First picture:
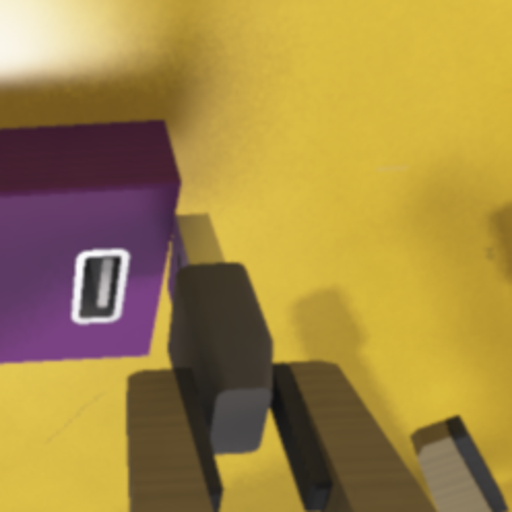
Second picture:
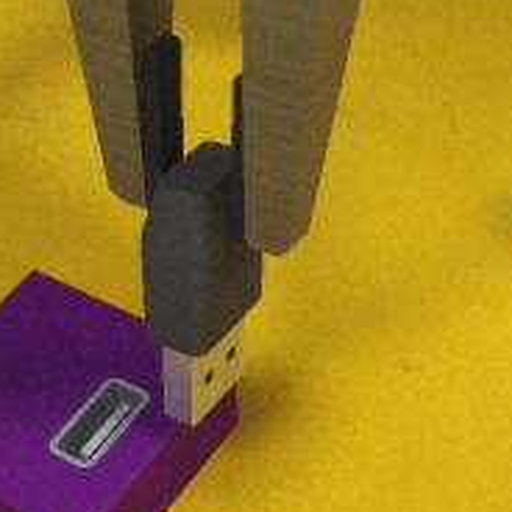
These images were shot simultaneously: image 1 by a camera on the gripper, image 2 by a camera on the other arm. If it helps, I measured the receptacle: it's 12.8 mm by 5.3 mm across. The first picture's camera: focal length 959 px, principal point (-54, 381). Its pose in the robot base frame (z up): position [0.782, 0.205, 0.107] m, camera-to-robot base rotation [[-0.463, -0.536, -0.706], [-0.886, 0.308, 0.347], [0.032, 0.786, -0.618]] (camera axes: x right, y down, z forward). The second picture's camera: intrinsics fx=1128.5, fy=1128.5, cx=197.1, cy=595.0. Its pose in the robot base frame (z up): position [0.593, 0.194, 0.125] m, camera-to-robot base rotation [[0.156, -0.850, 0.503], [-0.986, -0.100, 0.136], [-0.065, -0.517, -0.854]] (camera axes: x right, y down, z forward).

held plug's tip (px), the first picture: (187, 251)
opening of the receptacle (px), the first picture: (99, 287)
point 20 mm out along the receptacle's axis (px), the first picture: (119, 400)
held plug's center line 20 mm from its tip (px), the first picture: (217, 352)
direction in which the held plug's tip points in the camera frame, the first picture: [0.00, -0.69, 0.72]
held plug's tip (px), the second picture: (204, 394)
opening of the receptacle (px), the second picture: (100, 421)
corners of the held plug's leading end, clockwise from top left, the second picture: (214, 362), (243, 374), (193, 428), (163, 415)
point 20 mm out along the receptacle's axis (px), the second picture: (75, 307)
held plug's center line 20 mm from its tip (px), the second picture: (204, 259)
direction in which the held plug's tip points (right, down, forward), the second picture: [0.01, 0.63, 0.78]
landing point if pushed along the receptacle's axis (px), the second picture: (205, 408)
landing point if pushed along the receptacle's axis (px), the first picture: (183, 237)
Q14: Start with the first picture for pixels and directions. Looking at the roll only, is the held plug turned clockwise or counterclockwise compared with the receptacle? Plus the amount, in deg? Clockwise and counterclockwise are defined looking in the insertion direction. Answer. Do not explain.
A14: 1.8° counterclockwise
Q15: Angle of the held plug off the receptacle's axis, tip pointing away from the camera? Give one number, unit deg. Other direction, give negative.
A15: 8.2
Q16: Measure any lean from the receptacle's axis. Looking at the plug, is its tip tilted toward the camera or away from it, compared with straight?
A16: away
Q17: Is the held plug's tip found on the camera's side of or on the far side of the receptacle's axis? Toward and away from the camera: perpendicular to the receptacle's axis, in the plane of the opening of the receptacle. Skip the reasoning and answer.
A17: camera's side
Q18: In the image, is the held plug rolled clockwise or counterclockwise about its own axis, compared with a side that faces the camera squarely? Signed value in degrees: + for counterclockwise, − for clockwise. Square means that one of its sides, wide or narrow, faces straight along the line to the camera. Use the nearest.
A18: -18.4
